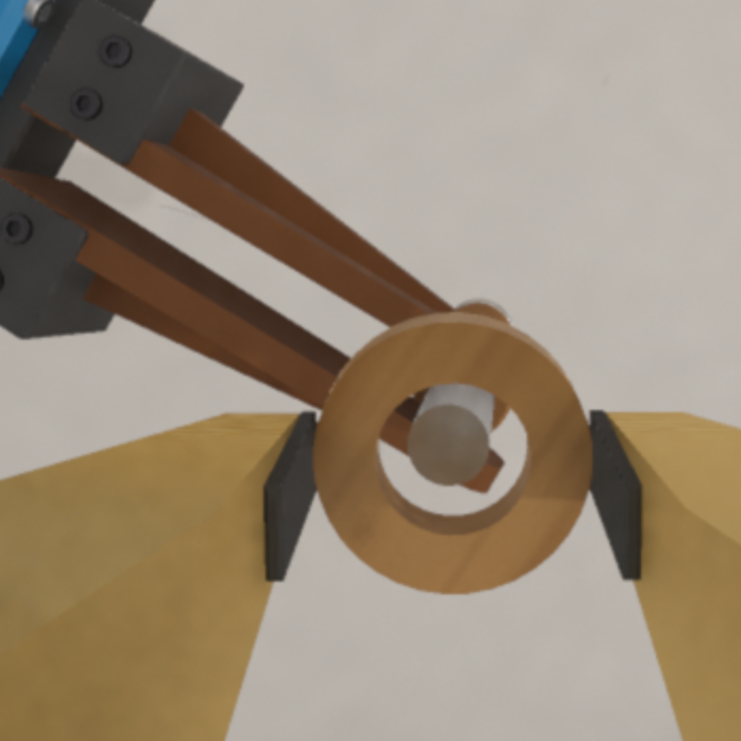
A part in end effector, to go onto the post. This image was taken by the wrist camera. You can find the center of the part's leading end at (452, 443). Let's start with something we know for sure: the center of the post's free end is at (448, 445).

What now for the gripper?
Tilt the part's back end 3° left and 5° up in the image, pivoting on its leading end. Then push it straight on.
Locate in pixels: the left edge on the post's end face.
(407, 444)
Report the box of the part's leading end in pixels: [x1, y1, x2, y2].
[320, 312, 585, 570]
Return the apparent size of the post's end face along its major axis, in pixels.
82
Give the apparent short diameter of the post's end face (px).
81
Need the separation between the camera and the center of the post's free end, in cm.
13.0 cm
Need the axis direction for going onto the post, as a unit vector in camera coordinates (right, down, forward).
[0.06, -0.03, 1.00]
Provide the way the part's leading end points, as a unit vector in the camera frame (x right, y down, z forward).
[0.01, -0.11, 0.99]
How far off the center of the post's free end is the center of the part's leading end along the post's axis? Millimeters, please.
Can't tell exactly from nearly end-on: probably 0 to 12 mm. A side view would help.
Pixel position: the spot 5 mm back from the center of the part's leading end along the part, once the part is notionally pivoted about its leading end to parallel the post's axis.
(450, 453)
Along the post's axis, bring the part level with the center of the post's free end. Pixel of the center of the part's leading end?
(456, 427)
